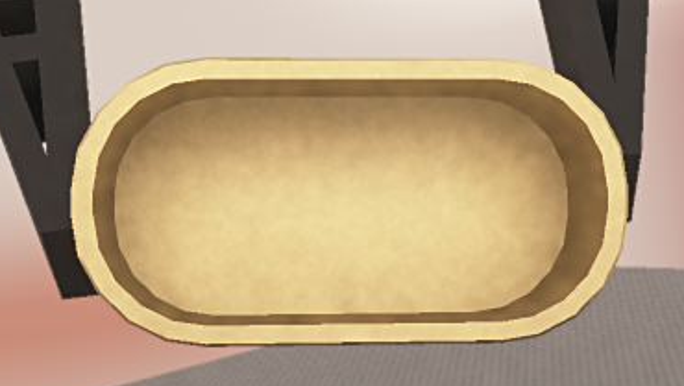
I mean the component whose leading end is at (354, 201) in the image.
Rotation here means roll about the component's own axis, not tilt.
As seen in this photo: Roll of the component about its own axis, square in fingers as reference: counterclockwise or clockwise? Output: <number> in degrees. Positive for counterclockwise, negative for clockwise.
-7.3
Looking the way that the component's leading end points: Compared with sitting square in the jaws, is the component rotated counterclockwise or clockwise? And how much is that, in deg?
7.3° counterclockwise
